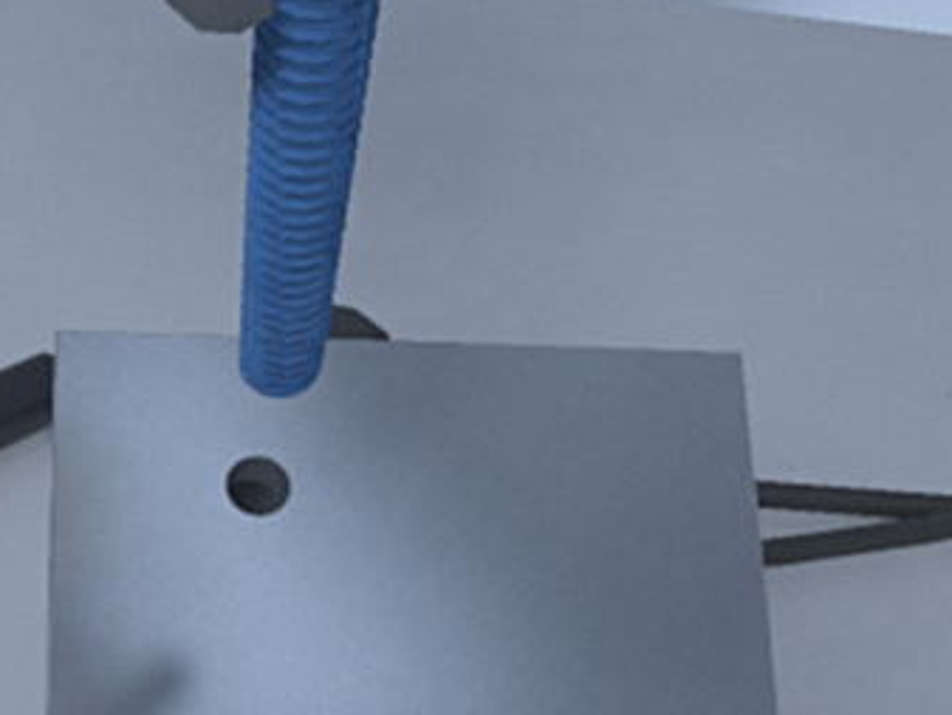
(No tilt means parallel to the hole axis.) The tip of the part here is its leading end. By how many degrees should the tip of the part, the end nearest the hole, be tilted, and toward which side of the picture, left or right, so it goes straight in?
7° to the left
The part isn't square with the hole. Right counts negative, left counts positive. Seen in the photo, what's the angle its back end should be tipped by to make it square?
-7°
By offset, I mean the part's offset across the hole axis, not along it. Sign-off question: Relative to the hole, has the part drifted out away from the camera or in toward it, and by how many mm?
In toward the camera, 9.0 mm
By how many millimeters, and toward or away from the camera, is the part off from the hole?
9.0 mm toward the camera.
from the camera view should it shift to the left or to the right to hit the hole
to the right
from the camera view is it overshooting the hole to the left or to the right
to the left
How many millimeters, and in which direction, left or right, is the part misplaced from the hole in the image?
1.6 mm, left
